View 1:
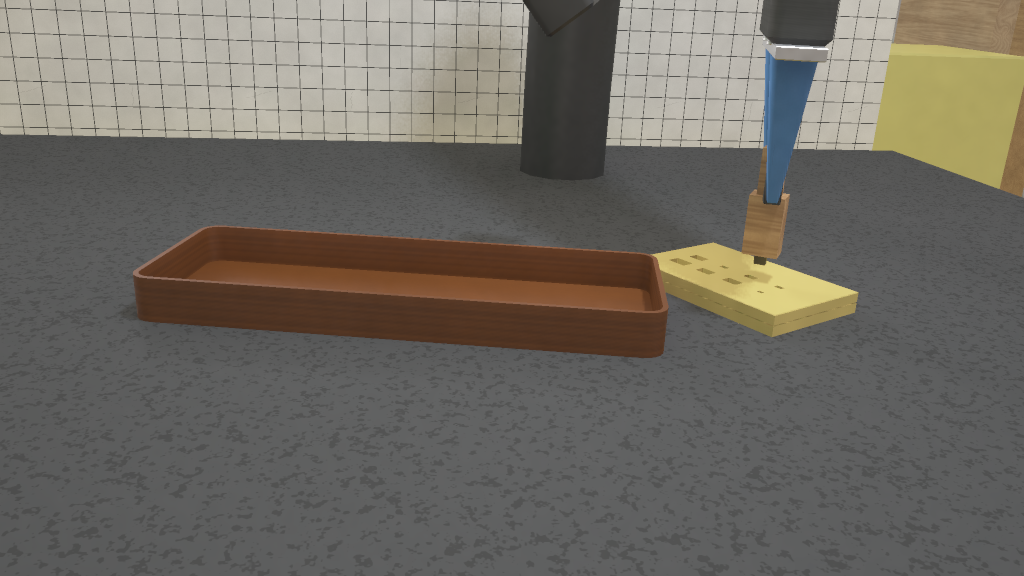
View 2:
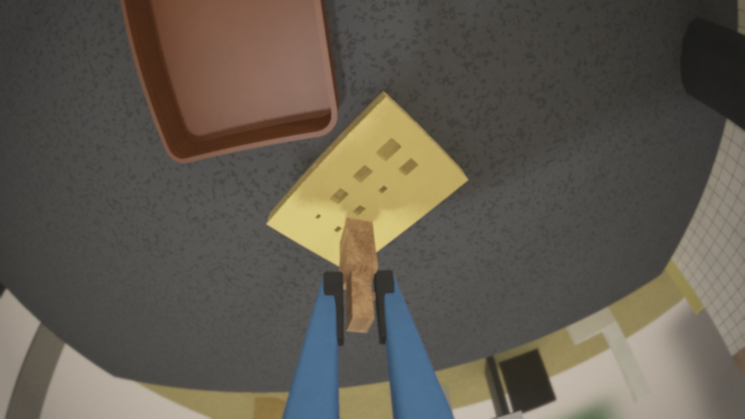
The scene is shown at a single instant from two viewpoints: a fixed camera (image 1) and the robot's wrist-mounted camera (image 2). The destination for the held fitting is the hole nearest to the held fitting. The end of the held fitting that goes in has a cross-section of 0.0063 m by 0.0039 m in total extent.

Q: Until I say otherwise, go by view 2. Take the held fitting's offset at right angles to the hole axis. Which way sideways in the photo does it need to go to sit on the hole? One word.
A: right
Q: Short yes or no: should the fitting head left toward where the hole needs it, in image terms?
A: No
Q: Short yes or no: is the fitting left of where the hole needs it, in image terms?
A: Yes
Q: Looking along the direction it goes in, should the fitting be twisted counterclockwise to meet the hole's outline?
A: No.
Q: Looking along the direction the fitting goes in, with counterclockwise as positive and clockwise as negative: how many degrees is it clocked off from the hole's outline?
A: 28.7°
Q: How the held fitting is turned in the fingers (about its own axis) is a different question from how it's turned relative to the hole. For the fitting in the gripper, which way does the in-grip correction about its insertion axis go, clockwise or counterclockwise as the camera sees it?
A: counterclockwise
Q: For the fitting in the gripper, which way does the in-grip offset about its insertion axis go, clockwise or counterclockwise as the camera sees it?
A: clockwise
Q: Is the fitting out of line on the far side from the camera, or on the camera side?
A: On the far side from the camera, 3.3 mm.
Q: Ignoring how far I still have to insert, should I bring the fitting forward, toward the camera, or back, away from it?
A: I should bring it forward.
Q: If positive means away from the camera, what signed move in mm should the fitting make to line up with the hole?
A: -3.3 mm
